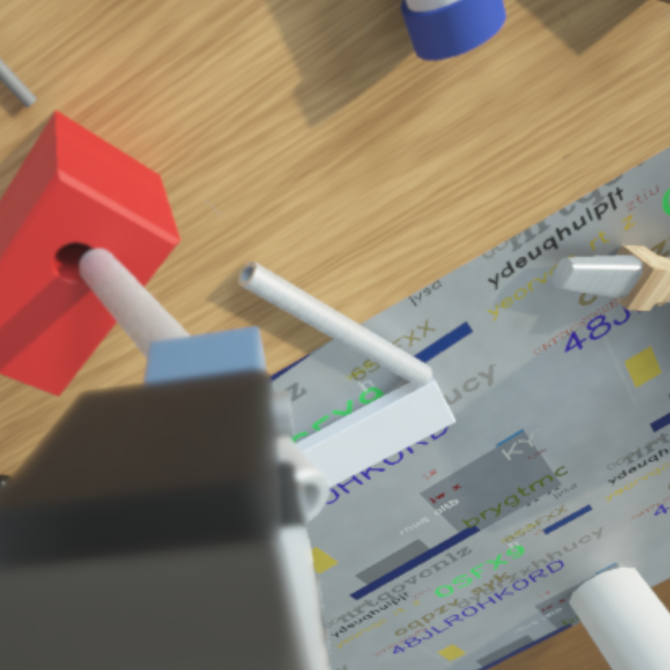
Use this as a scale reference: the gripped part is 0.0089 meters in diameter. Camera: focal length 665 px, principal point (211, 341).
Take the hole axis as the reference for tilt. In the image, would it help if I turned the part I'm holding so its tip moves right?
Yes

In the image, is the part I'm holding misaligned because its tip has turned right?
No

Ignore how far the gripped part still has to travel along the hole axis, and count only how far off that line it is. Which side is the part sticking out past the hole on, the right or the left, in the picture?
right

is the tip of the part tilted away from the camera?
yes

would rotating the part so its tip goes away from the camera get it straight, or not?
no
